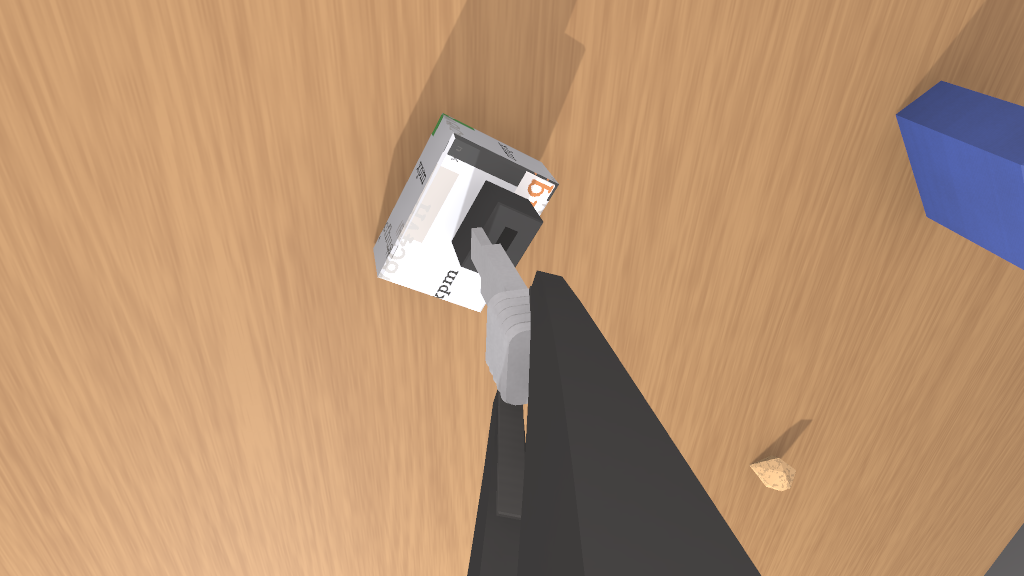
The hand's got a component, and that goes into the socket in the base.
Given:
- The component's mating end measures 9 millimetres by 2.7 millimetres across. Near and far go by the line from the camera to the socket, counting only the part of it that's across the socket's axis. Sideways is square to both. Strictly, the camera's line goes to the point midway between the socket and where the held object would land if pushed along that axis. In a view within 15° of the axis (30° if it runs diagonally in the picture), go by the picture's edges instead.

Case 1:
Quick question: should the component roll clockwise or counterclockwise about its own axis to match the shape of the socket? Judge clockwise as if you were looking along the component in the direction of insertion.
Clockwise
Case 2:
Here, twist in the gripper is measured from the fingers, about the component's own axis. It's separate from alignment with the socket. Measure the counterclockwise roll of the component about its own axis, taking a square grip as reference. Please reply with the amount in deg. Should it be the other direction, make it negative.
13
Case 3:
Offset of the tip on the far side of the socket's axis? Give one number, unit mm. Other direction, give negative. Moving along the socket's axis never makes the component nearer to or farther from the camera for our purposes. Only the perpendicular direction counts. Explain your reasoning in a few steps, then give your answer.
Tip at (475, 242), socket at (502, 245)
Gap along the axis ≈ 0.2 mm
Pushed straight in, it lands at (475, 242)
Its miss has a component of 14.1 px towards the camera
Scale that way ≈ 3.23 px/mm
Offset = 14.1 / 3.23 = 4.4 mm
So: -4.4
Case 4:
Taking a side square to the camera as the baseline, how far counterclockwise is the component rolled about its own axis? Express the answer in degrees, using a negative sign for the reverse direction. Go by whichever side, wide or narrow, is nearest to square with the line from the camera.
-26
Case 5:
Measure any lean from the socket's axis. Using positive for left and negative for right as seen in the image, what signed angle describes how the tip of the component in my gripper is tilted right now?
3°
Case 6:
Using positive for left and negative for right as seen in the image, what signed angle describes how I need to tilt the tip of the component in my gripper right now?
-3°
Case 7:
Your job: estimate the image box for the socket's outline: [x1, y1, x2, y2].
[486, 226, 518, 262]
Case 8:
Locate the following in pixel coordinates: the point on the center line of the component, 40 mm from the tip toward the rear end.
(523, 329)
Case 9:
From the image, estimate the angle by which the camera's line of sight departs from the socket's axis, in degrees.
32°
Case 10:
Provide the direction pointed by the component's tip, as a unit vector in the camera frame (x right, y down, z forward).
[-0.30, -0.52, 0.80]
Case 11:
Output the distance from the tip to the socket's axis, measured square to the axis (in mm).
7.5 mm
